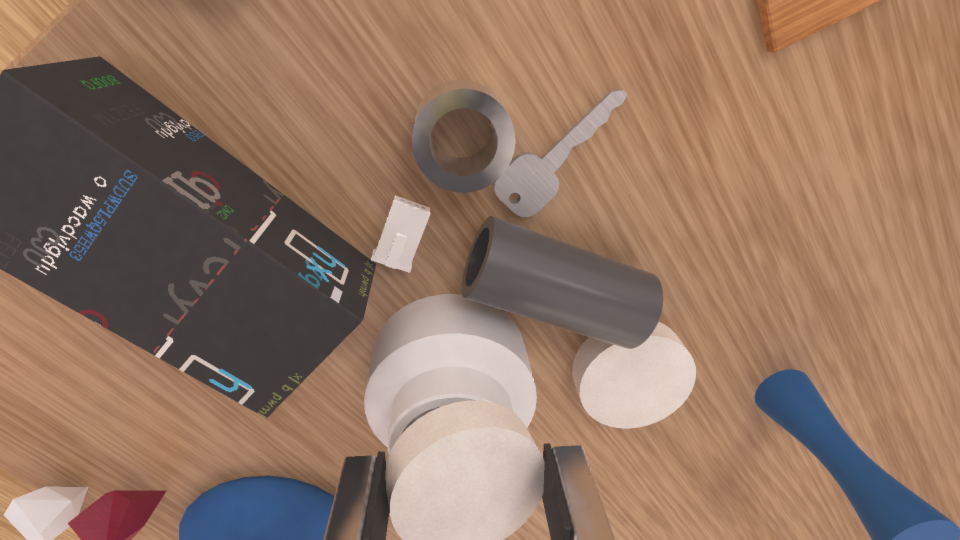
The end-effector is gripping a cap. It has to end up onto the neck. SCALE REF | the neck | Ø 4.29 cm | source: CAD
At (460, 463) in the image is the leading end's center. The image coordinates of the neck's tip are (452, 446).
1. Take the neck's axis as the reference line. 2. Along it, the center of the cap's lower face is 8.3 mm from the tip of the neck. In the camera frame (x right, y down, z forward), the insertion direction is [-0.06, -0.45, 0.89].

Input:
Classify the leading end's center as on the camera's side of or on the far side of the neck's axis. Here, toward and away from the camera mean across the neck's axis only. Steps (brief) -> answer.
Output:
Leading end at (460, 463), neck at (452, 446)
Gap along the axis ≈ 8.3 mm
Pushed straight on, it lands at (459, 443)
Its miss has a component of 2.6 px towards the camera
Scale that way ≈ 2.24 px/mm
Offset = 2.6 / 2.24 = 1.2 mm
Answer: camera's side

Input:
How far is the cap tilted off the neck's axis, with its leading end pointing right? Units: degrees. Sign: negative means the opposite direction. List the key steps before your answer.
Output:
Leading end at (460, 463)
10 mm back along its center line: (468, 487)
If it were straight, that would be at (461, 490)
The difference has a component of 7.0 px right
At about 3.4 px/mm, that's 7.0 / 3.4 = 2.1 mm
Its back end leans asin(2.1 / 10) = 12° that way, so its leading end points left
Answer: -12

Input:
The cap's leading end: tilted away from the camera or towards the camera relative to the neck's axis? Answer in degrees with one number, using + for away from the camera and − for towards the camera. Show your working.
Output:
If it were straight, the cap would be seen about 48° from end-on
It's seen about 44° from end-on
Its back end leans 48 - 44 = 4° towards the camera, so its leading end points away from the camera
Answer: +4

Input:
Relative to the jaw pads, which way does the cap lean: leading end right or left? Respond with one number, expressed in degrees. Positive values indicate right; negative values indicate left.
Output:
-13
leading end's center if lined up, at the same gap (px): (453, 466)
